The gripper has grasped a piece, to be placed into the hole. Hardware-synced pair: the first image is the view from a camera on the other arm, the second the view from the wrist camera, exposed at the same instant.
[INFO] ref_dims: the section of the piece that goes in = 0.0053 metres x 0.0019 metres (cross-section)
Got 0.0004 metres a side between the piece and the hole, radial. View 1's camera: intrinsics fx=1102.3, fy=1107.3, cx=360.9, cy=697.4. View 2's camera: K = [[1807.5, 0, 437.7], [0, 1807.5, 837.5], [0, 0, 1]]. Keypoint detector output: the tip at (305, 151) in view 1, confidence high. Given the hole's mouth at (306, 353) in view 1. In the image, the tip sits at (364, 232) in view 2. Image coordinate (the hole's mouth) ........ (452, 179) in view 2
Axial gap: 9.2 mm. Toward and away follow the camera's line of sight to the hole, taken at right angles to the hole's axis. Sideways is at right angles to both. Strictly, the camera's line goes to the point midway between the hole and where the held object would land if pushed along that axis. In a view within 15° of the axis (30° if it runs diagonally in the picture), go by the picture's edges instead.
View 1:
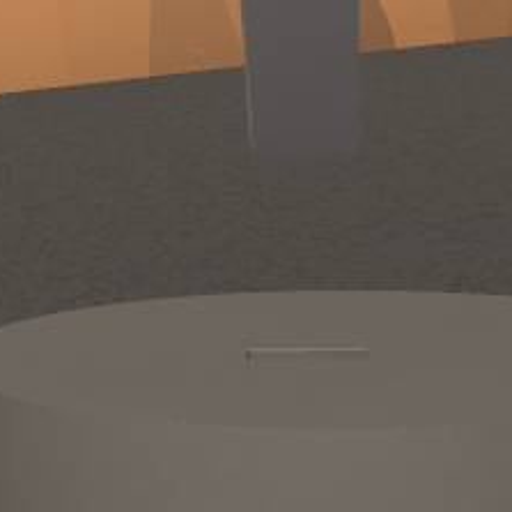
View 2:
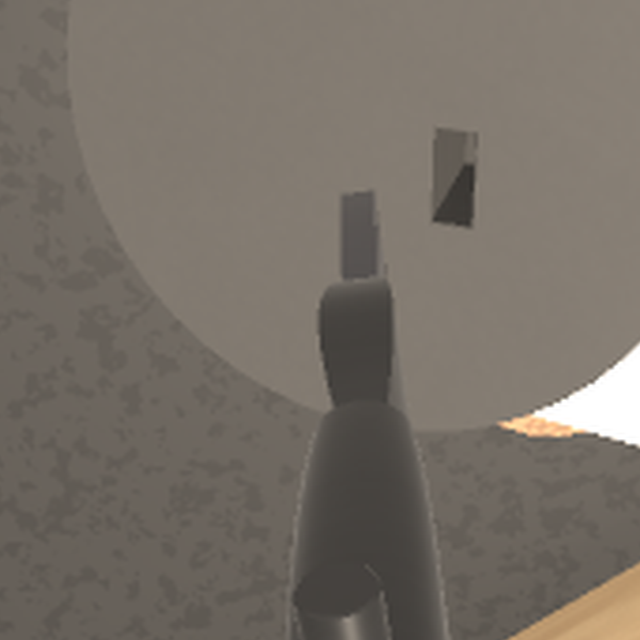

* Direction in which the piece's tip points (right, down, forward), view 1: [0.01, 0.73, 0.69]
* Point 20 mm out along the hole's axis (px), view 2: (366, 326)
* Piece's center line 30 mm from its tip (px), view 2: (370, 525)
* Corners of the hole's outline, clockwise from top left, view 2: (433, 128), (476, 134), (471, 228), (430, 222)
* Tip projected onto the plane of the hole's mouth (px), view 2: (403, 170)
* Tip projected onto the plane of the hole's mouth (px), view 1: (308, 342)
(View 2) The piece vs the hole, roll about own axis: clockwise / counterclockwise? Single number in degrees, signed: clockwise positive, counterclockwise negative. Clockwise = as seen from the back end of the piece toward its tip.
-9
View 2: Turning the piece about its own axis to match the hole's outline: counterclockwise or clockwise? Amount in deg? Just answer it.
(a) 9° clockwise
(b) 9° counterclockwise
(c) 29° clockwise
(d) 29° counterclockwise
a
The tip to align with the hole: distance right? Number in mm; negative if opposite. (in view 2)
+2.8
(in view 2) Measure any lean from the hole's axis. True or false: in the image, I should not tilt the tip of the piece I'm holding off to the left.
True
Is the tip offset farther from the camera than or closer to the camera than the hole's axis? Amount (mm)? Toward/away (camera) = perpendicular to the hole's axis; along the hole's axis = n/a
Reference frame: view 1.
Farther, 3.2 mm
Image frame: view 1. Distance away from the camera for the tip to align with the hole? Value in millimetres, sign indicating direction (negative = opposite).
-3.2
